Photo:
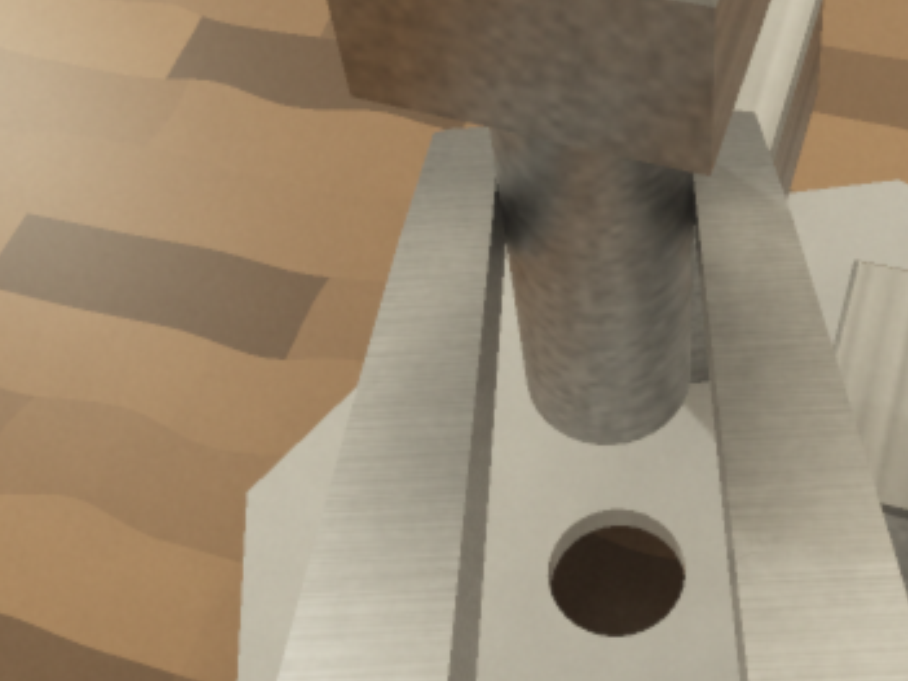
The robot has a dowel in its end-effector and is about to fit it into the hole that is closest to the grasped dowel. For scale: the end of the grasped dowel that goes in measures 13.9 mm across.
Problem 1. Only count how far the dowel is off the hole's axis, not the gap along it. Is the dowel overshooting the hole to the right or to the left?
right

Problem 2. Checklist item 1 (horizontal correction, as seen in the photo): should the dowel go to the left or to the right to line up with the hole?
Left

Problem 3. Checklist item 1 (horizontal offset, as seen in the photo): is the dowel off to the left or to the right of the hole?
Right

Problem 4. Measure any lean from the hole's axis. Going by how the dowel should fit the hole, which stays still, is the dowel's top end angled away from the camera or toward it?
The top end is angled 3 degrees toward the camera.

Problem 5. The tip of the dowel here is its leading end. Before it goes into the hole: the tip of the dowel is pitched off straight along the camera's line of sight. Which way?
Away from the lens
